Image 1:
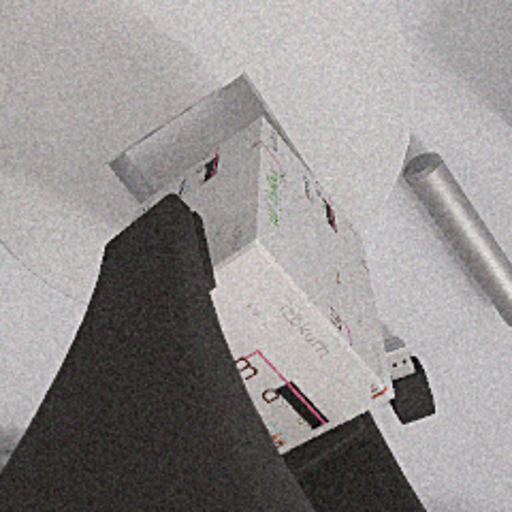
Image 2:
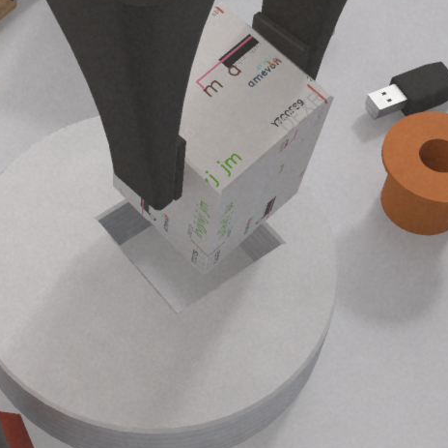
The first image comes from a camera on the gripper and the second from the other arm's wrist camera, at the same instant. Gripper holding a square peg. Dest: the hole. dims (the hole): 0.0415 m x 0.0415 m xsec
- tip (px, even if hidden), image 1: (247, 220)
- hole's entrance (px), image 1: (217, 181)
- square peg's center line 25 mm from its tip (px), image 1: (243, 272)
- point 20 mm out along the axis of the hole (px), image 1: (227, 217)
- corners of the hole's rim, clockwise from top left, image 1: (107, 165), (243, 75), (323, 197), (195, 275)
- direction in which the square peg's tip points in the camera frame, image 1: [0.12, -0.45, 0.88]
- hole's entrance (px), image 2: (188, 230)
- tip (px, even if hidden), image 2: (204, 190)
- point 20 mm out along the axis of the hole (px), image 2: (192, 194)
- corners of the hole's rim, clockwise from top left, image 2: (97, 218), (198, 157), (282, 242), (177, 311)
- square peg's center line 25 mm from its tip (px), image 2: (210, 155)
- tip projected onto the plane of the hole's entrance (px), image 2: (201, 214)
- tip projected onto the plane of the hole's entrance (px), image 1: (239, 196)
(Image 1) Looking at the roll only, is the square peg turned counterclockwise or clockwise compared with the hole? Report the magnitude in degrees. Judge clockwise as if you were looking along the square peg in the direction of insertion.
counterclockwise, 6 degrees
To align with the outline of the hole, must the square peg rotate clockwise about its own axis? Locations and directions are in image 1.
yes
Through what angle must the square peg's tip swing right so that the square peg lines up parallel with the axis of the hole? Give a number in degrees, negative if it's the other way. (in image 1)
-10
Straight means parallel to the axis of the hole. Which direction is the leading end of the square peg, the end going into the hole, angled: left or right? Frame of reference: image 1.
right
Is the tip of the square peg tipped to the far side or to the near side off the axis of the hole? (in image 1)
far side
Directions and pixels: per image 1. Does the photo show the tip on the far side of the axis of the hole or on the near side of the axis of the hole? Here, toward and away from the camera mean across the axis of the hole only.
far side
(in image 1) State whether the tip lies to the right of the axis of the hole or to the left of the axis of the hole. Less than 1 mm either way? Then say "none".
right
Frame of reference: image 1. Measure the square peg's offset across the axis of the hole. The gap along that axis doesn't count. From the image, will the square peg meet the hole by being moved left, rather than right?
Yes
